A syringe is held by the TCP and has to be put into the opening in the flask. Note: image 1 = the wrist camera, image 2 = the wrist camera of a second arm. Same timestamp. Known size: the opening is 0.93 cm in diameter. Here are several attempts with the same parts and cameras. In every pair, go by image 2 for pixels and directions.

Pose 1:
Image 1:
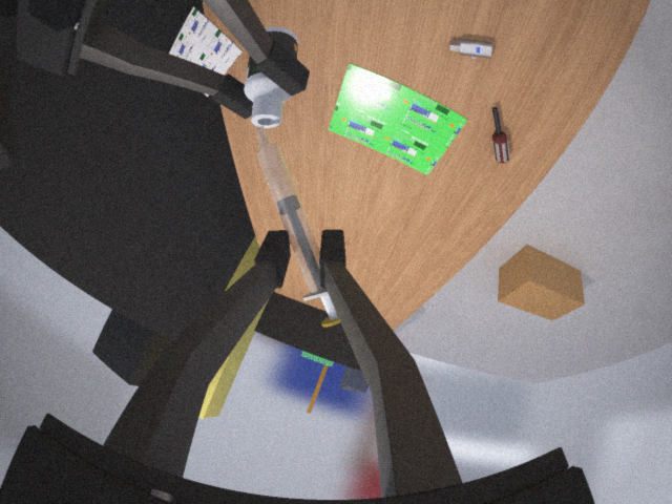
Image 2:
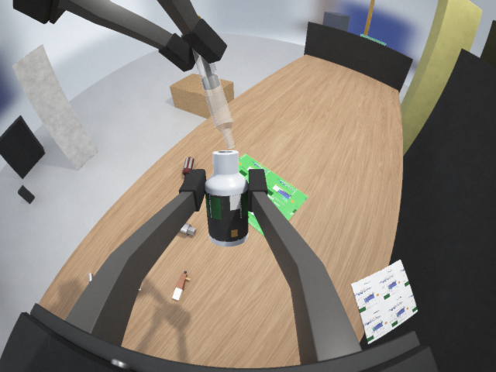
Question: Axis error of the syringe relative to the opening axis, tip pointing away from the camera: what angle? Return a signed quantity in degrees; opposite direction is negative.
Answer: -15

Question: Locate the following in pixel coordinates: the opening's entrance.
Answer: [225, 151]

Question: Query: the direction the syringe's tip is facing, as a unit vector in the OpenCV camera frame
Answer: [0.30, 0.95, 0.08]

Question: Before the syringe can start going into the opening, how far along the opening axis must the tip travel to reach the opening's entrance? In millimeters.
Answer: 2.8 mm

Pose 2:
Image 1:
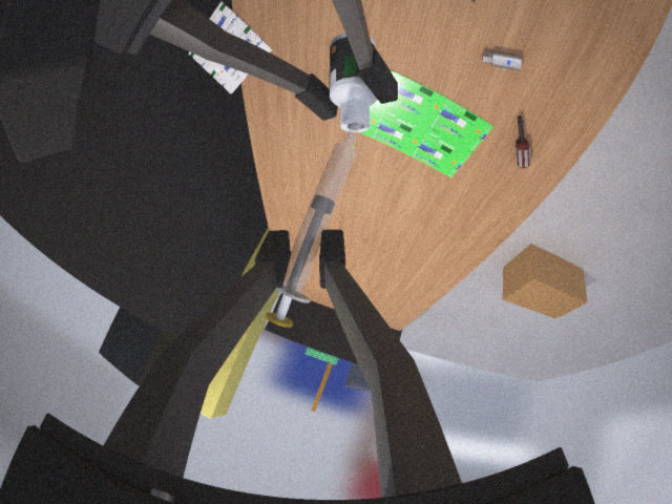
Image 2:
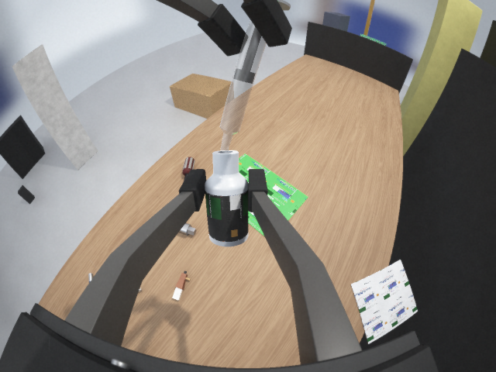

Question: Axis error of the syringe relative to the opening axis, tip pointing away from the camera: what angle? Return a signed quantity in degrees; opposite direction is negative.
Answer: 16

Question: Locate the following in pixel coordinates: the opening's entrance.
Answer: [225, 151]

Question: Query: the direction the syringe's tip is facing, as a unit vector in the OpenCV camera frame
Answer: [-0.27, 0.81, 0.52]

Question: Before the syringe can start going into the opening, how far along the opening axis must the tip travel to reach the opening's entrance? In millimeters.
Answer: 1.0 mm

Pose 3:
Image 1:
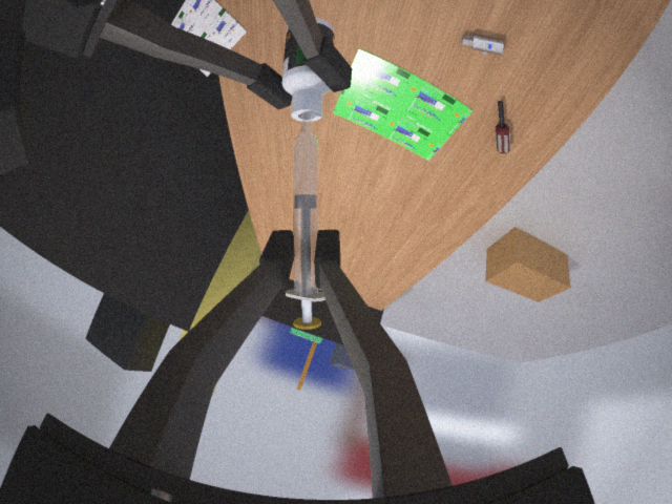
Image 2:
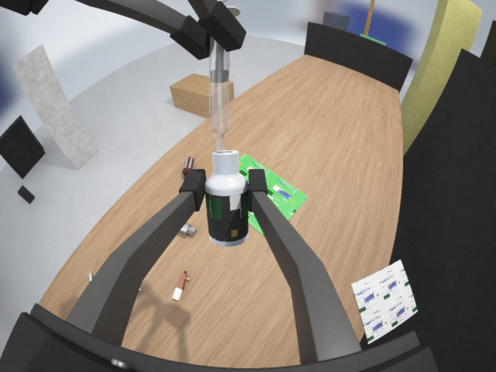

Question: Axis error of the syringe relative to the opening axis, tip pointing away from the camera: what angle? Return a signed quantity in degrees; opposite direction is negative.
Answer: 0

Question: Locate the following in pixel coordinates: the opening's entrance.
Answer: [225, 151]

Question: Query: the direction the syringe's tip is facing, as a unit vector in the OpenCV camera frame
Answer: [0.00, 0.95, 0.31]

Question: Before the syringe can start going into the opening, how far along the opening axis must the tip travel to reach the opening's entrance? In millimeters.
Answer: 0.1 mm

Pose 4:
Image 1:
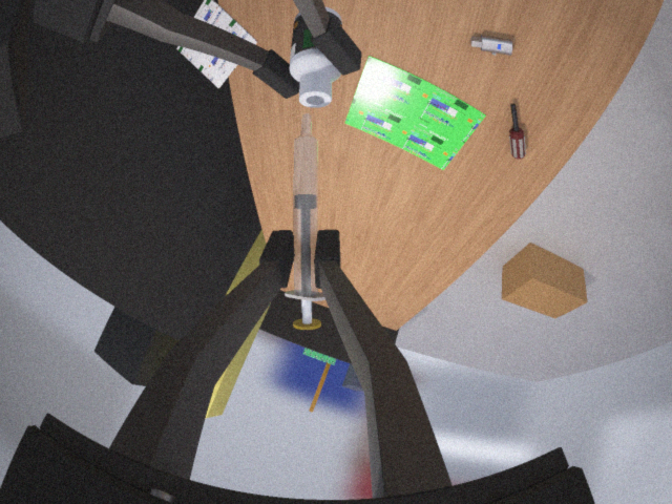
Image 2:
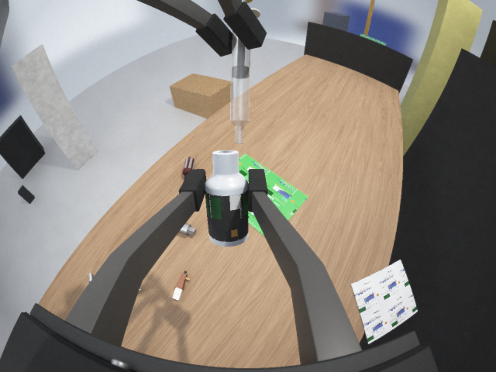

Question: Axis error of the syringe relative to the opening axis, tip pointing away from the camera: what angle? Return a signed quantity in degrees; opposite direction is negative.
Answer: -2

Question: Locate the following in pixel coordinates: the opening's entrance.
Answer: [225, 151]

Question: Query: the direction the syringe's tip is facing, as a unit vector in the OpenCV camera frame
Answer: [-0.02, 0.96, 0.28]

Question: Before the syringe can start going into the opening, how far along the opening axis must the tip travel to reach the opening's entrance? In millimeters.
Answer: 4.5 mm
